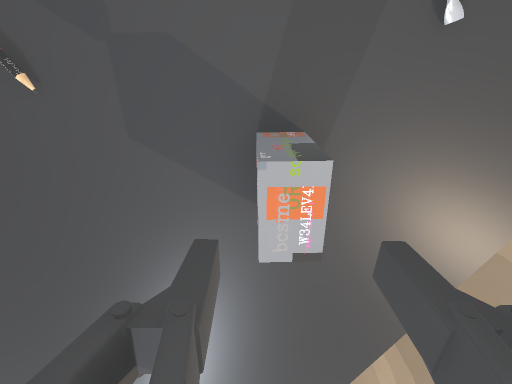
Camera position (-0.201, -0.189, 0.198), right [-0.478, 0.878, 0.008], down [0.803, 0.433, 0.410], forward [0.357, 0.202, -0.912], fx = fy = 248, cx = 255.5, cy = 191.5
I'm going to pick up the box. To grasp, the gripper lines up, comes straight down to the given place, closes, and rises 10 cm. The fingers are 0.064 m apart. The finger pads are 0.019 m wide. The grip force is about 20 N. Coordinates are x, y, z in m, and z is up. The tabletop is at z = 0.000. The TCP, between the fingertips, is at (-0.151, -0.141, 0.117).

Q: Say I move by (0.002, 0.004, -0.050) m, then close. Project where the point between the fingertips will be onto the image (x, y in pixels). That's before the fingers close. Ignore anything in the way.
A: (288, 209)

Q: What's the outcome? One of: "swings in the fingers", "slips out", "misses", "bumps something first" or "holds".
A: holds
